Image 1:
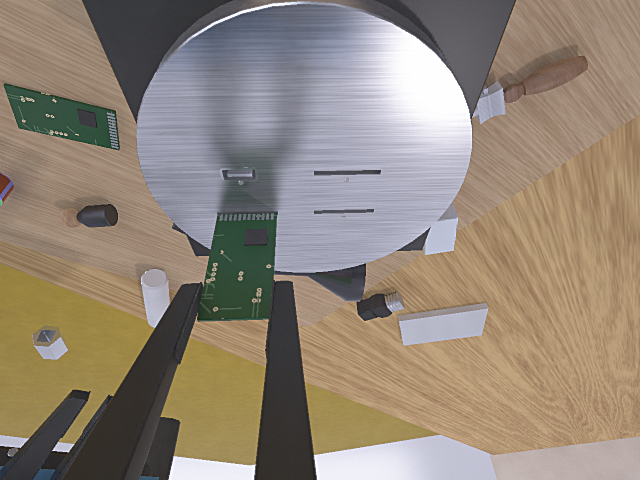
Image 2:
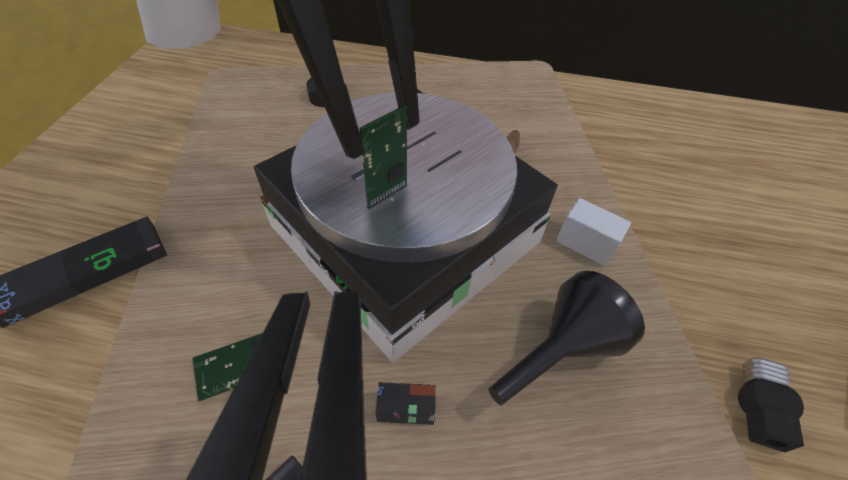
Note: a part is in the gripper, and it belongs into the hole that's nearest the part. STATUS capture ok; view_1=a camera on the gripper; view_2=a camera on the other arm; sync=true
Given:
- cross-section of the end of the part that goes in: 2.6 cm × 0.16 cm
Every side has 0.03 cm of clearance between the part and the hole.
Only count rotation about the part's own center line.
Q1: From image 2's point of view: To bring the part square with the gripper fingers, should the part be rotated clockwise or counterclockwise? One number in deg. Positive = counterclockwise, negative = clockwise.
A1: 0
